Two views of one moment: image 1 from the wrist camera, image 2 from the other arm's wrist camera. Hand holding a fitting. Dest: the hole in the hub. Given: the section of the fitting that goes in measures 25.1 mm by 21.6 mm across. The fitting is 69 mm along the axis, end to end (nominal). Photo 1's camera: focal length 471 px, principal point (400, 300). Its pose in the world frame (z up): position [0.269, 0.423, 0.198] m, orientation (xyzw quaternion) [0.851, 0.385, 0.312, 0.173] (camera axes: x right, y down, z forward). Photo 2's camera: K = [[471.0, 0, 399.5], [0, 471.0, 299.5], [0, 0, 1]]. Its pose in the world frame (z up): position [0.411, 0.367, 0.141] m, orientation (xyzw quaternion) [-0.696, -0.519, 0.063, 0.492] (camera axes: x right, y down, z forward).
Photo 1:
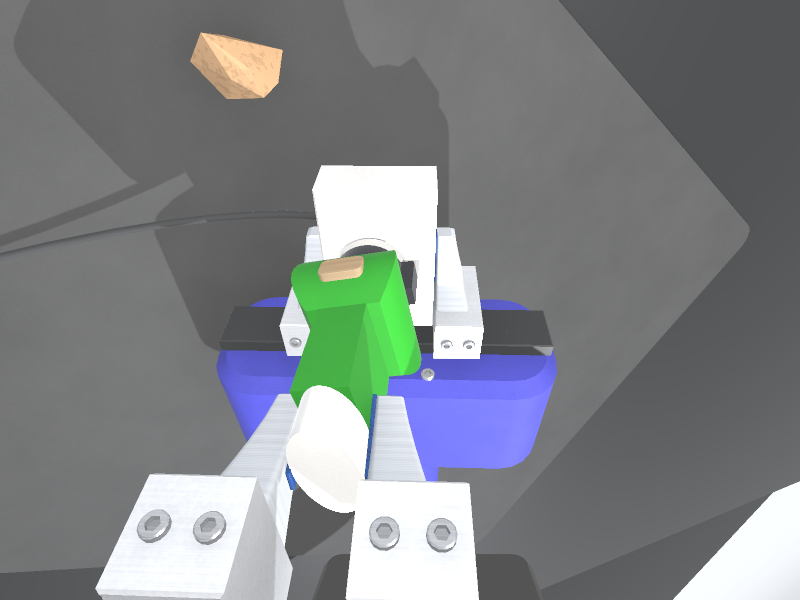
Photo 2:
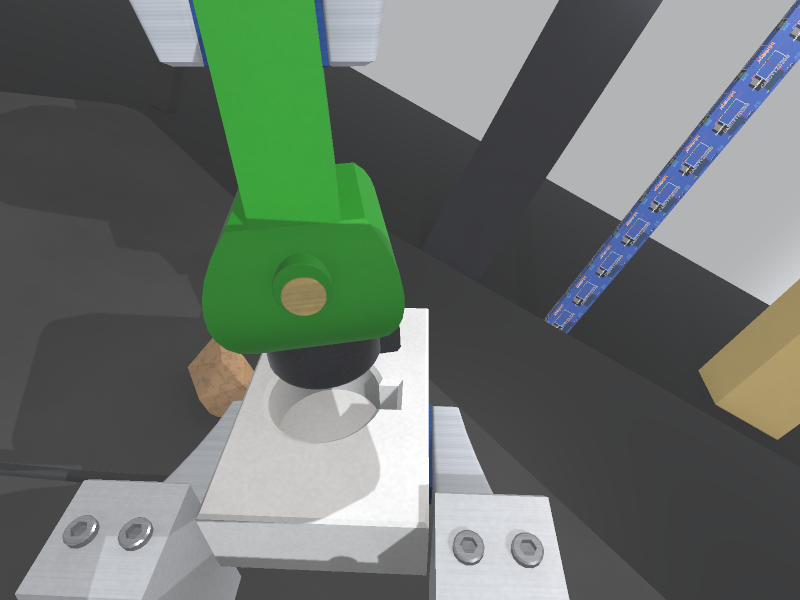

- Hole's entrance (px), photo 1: (371, 268)
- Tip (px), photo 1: (370, 273)
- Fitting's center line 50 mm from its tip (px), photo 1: (343, 398)
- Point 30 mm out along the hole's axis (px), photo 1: (362, 333)
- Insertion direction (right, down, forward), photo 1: [0.04, -0.65, 0.76]
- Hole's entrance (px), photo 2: (324, 392)
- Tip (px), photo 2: (326, 351)
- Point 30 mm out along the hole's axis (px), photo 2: (303, 264)
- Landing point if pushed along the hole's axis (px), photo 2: (330, 378)
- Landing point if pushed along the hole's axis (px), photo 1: (372, 259)
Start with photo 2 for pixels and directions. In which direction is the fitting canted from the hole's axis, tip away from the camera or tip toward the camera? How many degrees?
Toward, 4°
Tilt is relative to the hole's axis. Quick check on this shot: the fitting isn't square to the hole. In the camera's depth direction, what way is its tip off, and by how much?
Toward the camera, 4°
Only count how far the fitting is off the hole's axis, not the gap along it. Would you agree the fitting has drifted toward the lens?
No
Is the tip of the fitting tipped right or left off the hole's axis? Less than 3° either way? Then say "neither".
neither
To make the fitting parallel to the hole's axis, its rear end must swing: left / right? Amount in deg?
Right, 1°
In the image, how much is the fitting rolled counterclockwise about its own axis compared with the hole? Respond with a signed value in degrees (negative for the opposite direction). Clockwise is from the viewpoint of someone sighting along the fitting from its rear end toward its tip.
+11
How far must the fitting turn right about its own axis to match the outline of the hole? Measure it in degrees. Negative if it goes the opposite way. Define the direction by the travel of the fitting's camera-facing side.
-11
